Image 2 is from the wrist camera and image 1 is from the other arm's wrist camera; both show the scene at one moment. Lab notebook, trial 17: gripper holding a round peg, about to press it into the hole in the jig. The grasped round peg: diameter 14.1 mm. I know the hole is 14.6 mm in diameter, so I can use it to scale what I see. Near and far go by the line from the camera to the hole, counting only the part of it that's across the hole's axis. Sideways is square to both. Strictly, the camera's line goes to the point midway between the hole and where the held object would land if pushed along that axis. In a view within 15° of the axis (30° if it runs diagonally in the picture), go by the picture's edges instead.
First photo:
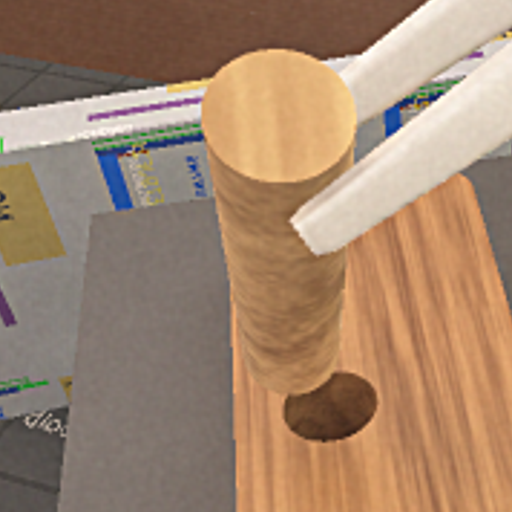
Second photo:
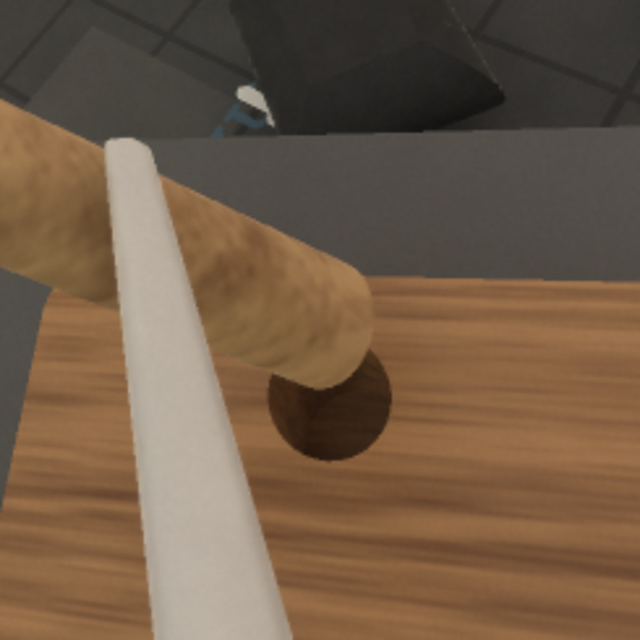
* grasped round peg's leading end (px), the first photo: [291, 349]
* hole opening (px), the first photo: [330, 405]
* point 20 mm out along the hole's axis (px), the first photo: [310, 310]
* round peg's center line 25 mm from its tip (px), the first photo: [288, 283]
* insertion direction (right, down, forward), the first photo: [0.02, 0.71, 0.70]
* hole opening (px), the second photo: [328, 395]
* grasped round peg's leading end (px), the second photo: [323, 322]
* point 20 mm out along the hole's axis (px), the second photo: [285, 324]
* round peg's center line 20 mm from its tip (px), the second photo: [198, 268]
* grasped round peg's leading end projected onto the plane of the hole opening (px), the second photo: [345, 362]
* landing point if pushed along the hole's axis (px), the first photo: [304, 400]
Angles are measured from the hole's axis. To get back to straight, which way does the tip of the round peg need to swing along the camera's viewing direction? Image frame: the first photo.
Toward the camera
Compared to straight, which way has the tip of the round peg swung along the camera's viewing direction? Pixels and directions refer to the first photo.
Away from the camera
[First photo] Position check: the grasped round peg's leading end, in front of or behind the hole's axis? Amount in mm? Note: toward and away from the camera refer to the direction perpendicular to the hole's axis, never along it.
2 mm behind
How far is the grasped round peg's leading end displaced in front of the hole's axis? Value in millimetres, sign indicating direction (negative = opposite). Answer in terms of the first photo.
-2
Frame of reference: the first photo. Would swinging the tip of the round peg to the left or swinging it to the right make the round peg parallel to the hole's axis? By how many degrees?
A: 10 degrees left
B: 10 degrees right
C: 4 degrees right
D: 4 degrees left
C
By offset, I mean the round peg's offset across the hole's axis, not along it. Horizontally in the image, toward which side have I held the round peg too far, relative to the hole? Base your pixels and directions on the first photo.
The left.
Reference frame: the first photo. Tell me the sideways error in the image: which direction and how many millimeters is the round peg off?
Left, 4 mm
